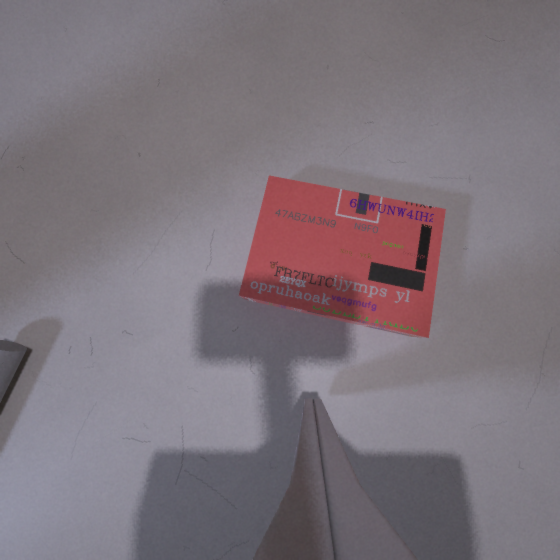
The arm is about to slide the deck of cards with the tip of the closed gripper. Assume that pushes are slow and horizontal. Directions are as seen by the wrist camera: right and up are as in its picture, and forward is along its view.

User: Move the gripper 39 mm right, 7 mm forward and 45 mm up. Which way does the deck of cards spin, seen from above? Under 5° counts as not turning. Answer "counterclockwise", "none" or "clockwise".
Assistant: counterclockwise

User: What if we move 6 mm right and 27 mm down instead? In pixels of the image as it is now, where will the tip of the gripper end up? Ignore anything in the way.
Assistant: [327, 467]
